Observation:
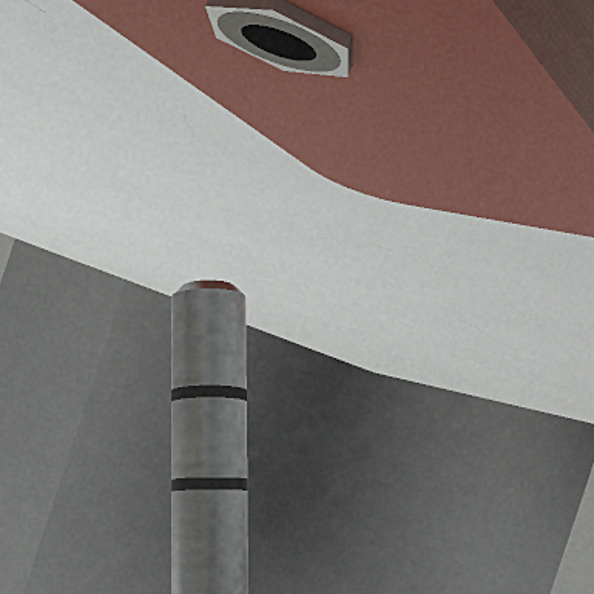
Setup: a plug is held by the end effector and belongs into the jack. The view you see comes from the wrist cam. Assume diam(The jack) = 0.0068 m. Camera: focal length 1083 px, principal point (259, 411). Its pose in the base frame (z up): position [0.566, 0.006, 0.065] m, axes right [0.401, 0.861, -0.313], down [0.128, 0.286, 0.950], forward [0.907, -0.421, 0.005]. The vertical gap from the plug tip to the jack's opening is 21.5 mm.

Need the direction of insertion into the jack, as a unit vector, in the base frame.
[0.00, 0.00, -1.00]

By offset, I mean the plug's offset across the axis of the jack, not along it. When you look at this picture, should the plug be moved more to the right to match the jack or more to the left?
left

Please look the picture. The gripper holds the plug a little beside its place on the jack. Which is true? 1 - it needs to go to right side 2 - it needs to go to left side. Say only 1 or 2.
2

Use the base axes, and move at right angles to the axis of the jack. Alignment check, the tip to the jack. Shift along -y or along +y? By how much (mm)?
0.6 mm -y

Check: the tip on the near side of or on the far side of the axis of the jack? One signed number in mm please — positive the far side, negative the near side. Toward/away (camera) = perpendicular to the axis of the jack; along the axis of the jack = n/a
0.3

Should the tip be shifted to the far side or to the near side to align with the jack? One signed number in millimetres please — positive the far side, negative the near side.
-0.3

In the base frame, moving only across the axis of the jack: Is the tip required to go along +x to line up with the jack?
No

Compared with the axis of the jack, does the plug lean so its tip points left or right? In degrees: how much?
18° left

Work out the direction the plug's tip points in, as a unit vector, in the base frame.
[-0.02, -0.35, -0.94]

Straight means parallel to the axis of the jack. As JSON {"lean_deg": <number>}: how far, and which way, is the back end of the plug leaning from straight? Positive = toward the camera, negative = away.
{"lean_deg": 9}

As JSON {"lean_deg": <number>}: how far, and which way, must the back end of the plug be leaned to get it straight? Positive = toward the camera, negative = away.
{"lean_deg": -9}

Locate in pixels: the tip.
(208, 286)

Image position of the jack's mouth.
(278, 42)

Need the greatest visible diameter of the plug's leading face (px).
52

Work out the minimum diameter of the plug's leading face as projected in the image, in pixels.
12

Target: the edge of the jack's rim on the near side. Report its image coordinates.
(282, 30)

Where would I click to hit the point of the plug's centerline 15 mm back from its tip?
(209, 461)

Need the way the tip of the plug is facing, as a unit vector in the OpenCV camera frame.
[-0.01, -0.99, 0.12]

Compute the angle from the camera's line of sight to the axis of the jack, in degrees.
72

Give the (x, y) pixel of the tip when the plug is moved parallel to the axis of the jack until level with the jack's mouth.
(287, 46)

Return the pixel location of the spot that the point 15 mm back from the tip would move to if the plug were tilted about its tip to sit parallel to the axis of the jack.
(153, 453)
